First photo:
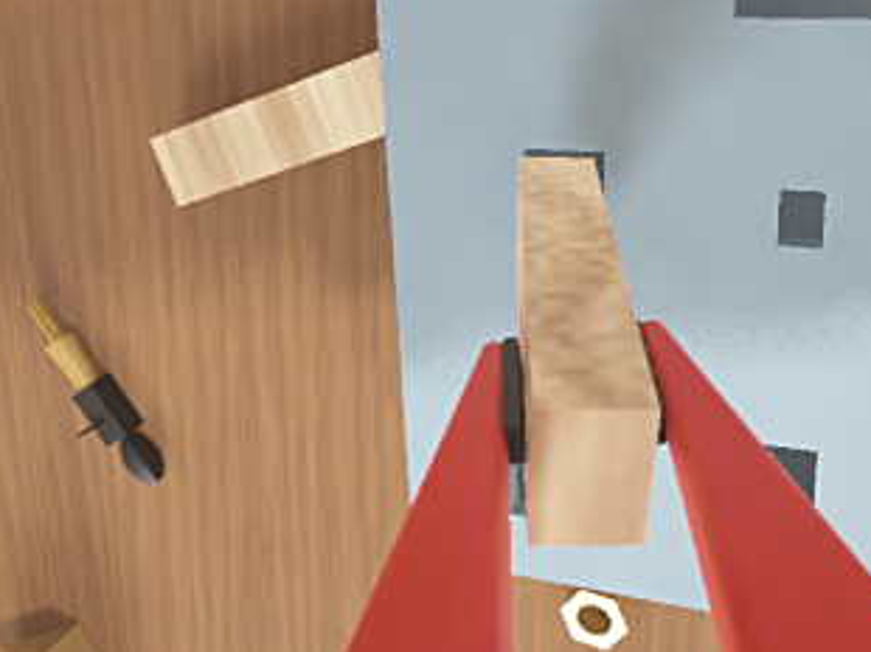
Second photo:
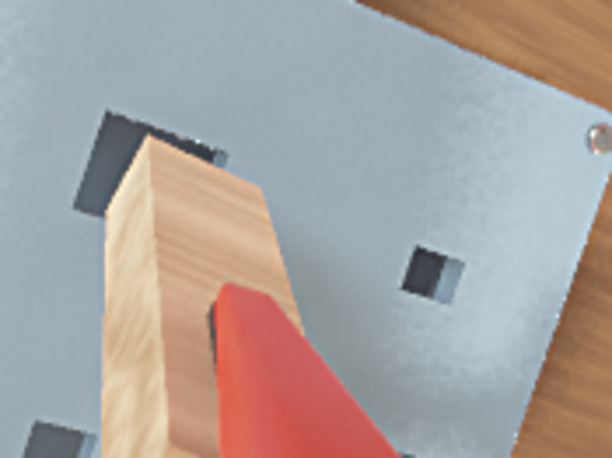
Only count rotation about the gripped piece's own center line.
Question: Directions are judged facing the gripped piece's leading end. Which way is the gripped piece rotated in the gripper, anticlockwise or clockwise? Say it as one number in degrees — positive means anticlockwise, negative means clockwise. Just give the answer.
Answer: +9
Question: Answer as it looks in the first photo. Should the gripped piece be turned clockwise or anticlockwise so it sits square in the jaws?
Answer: Anticlockwise
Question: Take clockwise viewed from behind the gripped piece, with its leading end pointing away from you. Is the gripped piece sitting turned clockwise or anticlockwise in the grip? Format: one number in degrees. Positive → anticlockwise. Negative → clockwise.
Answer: -9
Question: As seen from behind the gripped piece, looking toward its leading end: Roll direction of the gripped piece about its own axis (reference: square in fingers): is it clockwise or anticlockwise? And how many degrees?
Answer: 9 degrees clockwise
